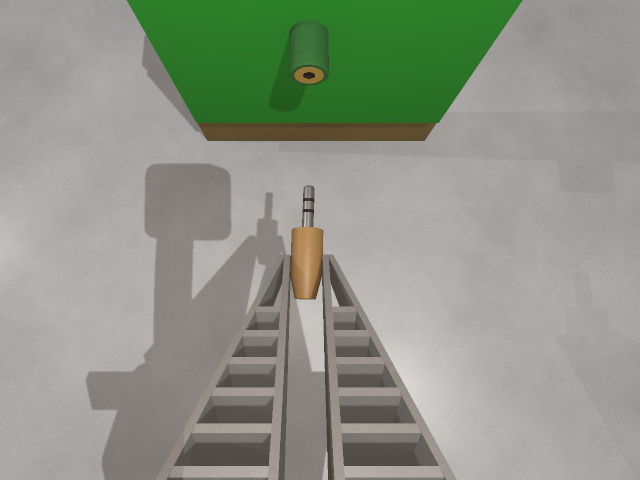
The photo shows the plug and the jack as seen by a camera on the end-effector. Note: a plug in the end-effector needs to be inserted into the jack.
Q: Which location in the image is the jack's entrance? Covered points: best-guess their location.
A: (309, 75)
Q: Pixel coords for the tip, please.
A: (309, 186)
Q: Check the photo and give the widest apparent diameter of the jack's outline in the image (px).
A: 12 px
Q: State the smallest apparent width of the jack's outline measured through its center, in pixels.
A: 7 px
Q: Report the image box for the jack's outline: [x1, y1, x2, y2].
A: [302, 72, 315, 78]
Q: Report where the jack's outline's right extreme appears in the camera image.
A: (315, 75)
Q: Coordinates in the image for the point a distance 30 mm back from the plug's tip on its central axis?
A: (305, 283)
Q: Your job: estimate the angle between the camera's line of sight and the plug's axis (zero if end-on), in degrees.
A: 71.4°
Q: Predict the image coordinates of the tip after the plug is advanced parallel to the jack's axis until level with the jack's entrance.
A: (308, 83)
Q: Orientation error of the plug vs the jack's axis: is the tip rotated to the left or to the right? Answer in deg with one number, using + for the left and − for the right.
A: -2.0
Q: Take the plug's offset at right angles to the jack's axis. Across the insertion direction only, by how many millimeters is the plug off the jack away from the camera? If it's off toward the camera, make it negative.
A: +4.7 mm
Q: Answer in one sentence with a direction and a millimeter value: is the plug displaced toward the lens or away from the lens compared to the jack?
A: It is displaced 4.7 mm away from the lens.
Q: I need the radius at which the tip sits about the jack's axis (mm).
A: 4.7 mm
